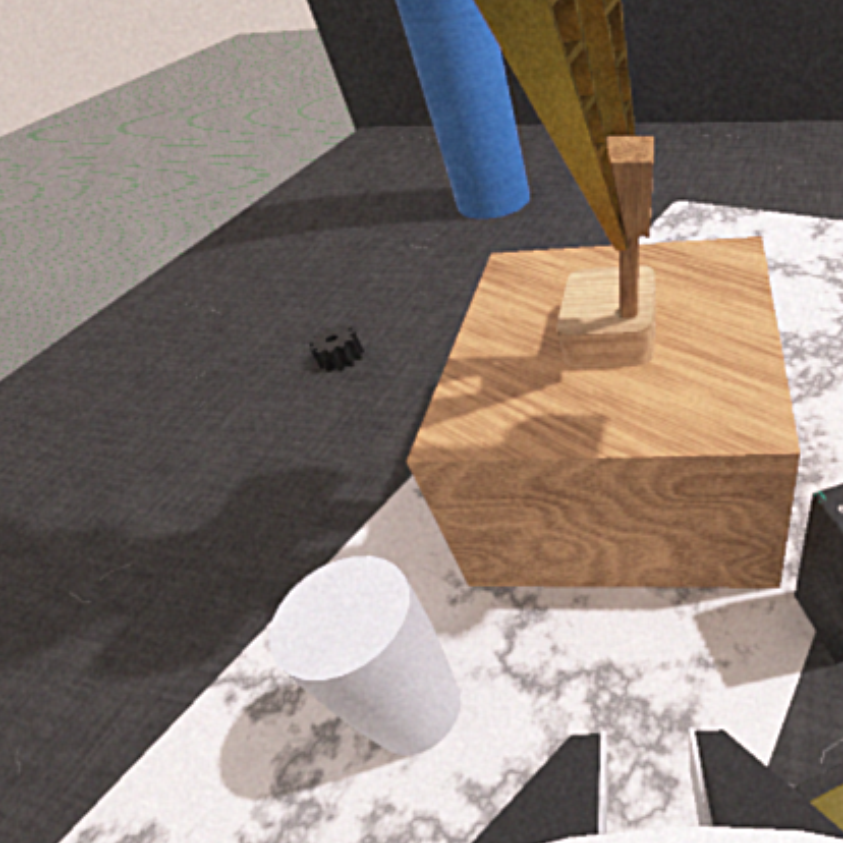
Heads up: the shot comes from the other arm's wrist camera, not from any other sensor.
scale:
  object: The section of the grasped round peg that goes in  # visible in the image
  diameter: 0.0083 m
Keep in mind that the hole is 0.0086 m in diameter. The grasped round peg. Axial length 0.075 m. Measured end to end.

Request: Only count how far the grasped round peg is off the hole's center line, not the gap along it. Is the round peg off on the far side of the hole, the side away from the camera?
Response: No

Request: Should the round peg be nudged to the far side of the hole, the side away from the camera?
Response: Yes

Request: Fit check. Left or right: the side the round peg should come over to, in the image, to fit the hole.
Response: Left

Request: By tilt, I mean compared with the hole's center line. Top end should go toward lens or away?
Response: away

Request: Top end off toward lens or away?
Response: toward

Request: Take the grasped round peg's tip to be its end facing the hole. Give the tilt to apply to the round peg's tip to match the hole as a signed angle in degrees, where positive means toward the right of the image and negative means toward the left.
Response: +5°

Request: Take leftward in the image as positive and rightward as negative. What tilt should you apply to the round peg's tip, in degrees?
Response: -5°
